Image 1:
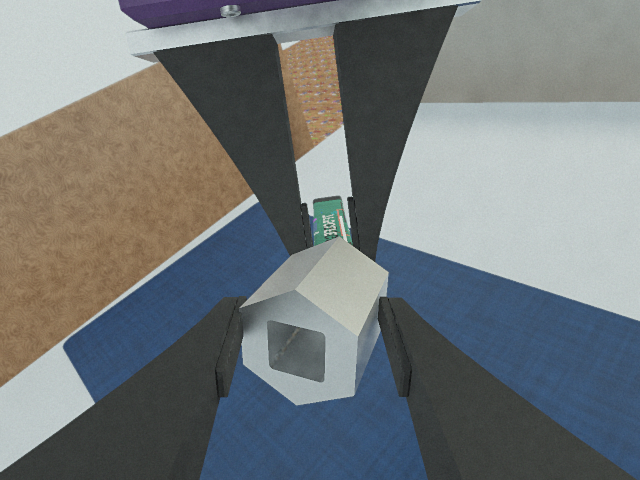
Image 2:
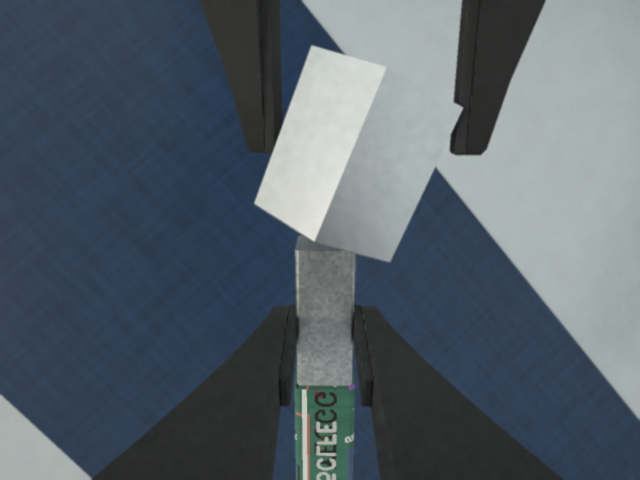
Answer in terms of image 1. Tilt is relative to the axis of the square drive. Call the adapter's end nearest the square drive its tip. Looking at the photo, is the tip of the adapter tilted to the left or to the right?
To the right.

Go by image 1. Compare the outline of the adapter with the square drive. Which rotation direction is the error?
Clockwise

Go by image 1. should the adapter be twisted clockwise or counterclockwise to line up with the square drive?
counterclockwise

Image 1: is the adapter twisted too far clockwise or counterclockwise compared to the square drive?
clockwise

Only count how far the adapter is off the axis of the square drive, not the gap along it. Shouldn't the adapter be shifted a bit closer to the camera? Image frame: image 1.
No

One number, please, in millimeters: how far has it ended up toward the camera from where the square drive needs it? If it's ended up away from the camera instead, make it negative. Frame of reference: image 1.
+10 mm
